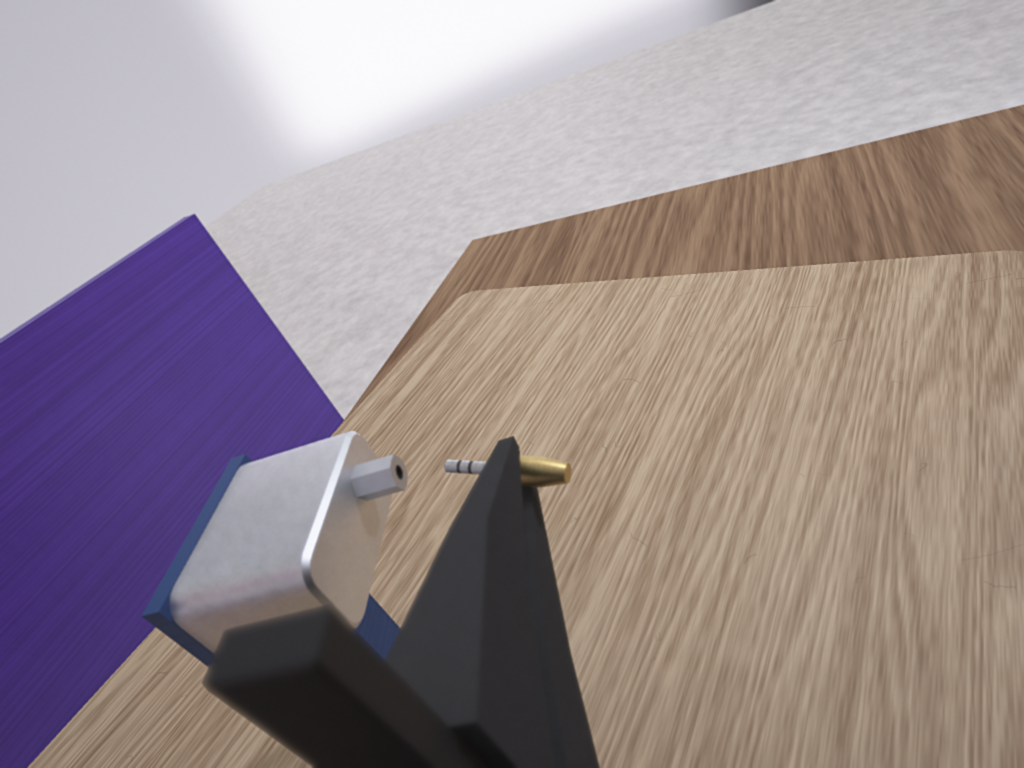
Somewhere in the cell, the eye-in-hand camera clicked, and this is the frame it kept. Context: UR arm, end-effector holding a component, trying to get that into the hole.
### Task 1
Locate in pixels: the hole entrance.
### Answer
[399, 472]
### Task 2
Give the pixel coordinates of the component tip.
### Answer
[446, 466]
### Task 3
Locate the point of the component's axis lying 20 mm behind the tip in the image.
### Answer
[512, 470]
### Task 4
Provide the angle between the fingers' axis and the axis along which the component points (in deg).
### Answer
70
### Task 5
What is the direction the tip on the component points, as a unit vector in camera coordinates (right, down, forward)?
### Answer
[-0.90, 0.01, 0.43]
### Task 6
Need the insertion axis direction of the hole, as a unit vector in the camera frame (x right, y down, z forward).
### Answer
[-0.93, 0.29, 0.22]
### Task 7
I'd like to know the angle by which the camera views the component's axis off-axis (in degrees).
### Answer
58
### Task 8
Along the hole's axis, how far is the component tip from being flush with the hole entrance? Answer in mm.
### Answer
9.6 mm
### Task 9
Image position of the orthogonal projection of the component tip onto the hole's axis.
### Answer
[432, 462]
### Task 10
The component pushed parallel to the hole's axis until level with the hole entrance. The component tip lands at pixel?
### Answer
[414, 475]
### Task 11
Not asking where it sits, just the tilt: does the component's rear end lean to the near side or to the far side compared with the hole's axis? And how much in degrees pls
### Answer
12 deg to the near side
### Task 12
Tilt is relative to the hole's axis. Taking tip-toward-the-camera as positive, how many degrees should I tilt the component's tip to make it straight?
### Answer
12 degrees
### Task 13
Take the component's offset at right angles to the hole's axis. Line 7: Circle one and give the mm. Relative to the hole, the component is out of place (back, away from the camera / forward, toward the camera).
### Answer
Back, away from the camera, 8.9 mm
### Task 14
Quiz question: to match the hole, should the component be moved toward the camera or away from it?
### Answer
Toward it
